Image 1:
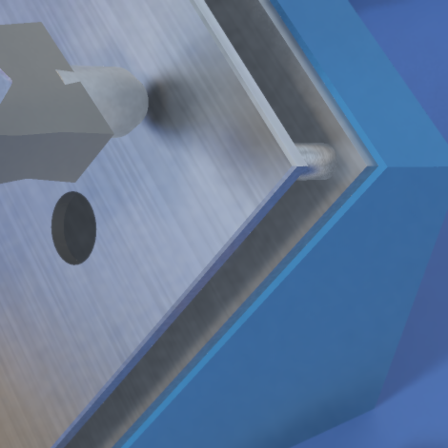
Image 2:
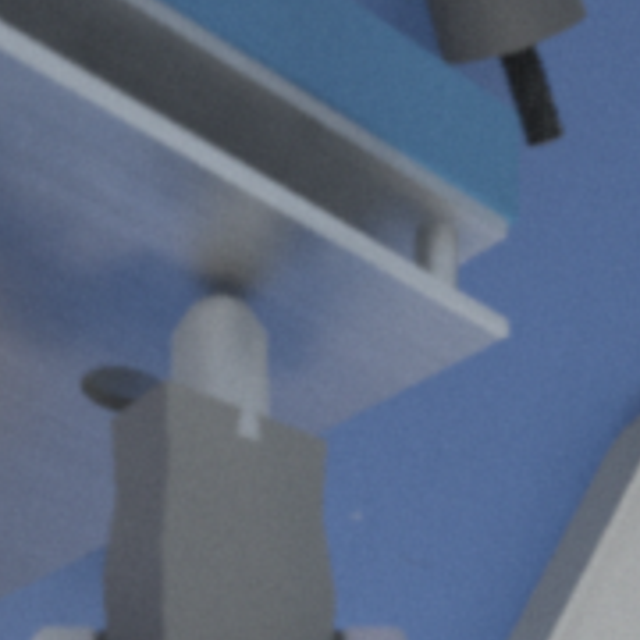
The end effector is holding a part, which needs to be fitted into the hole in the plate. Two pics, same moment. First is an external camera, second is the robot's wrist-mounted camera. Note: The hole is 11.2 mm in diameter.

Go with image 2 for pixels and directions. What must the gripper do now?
Swing the part's tail end 7° left, pivoting on its tip. Shift the part 9 mm left and 23 mm away from the camera. Then guide it straight in.
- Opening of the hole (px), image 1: (73, 228)
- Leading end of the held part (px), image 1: (130, 102)
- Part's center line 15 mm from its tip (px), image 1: (52, 101)
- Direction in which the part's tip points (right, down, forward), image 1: [0.65, -0.07, 0.76]
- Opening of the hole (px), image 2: (125, 391)
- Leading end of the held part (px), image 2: (219, 315)
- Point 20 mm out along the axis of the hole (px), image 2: (96, 543)
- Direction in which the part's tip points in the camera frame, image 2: [0.00, -0.80, 0.60]
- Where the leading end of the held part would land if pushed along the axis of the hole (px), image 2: (222, 298)
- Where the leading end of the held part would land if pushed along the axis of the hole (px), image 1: (142, 102)
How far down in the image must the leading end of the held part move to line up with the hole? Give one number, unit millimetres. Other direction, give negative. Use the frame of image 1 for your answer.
18
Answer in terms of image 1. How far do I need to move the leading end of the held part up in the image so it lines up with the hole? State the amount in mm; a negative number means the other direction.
-18
